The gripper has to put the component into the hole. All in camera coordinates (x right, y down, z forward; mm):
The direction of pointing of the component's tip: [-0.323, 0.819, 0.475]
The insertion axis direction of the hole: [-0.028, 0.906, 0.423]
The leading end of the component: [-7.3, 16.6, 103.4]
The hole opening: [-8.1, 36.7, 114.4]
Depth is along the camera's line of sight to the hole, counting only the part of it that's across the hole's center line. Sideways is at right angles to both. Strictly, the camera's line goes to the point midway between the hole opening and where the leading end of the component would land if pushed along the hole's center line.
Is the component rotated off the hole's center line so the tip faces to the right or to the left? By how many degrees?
left, 17°

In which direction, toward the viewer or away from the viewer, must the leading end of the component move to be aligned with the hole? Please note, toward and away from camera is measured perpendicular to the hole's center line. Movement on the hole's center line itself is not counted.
away

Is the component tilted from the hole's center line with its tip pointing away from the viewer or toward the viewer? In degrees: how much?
away, 6°
